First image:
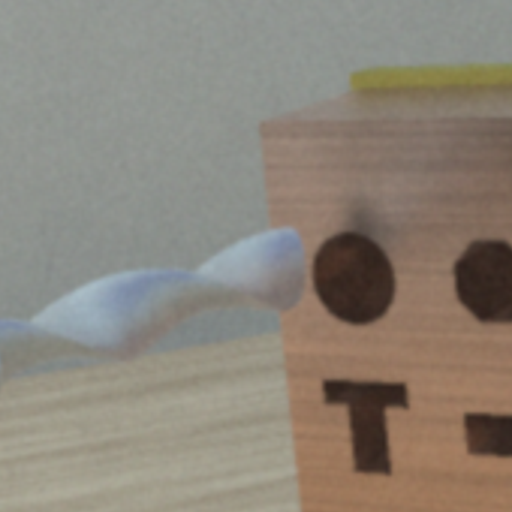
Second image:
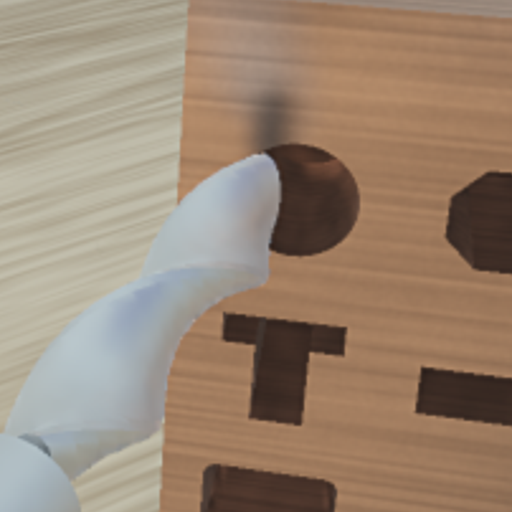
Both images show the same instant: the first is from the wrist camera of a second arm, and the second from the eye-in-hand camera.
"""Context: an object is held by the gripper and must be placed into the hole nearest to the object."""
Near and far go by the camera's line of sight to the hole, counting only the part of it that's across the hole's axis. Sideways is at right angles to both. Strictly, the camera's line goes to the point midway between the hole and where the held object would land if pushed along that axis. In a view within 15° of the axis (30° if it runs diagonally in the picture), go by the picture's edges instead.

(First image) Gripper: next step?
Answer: Swing the object's rear end 5° toward the bottom of the picture and 11° nearer to the camera, pivoting on its leading end. Move the object 5.2 mm toward the bottom of the picture and 2.0 mm nearer to the camera. Then push it straight in.
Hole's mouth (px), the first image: (353, 278)
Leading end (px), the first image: (292, 266)
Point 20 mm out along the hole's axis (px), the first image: (281, 313)
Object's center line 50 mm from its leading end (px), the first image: (14, 350)
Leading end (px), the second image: (254, 203)
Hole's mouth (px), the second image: (296, 201)
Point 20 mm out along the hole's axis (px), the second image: (281, 287)
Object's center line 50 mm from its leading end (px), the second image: (51, 451)
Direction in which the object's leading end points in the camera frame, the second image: [0.44, -0.37, 0.82]
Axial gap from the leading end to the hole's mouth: 9.9 mm
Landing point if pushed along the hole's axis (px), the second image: (263, 164)
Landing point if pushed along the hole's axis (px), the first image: (327, 250)
